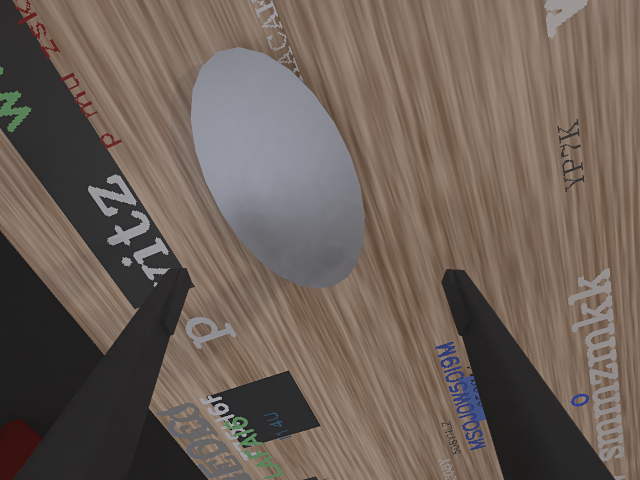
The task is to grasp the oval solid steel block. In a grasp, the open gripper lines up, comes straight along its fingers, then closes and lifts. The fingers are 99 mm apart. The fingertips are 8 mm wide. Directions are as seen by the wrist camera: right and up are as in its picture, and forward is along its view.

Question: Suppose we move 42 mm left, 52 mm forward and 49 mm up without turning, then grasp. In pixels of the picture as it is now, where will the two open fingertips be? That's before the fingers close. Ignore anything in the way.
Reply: [147, 173] and [331, 174]

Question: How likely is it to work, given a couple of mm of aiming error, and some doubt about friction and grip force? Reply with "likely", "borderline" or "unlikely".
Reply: unlikely
